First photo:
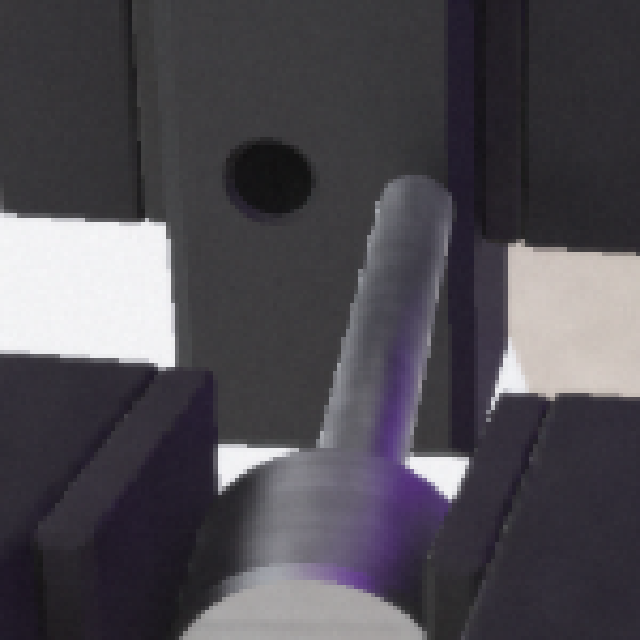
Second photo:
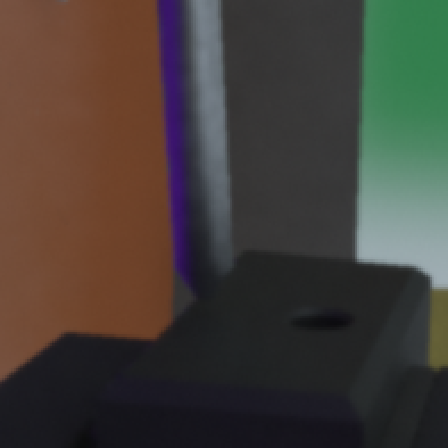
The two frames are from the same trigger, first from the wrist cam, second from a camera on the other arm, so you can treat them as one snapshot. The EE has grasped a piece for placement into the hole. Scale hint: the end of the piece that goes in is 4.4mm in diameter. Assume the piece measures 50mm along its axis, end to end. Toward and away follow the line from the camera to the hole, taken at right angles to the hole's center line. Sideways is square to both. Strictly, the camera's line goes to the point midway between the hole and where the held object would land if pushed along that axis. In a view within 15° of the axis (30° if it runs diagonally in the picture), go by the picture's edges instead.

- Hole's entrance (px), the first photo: (271, 181)
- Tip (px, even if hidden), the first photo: (420, 189)
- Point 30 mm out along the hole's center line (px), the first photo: (146, 399)
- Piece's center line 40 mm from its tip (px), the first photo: (339, 560)
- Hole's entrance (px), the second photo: (319, 318)
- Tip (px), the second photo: (205, 298)
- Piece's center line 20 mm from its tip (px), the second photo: (190, 39)
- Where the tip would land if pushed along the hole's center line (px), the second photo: (205, 310)
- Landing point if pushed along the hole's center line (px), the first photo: (423, 183)
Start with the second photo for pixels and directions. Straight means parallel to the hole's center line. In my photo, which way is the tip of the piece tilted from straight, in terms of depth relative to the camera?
Toward the camera
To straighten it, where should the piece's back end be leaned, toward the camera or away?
It should be leaned toward the camera.
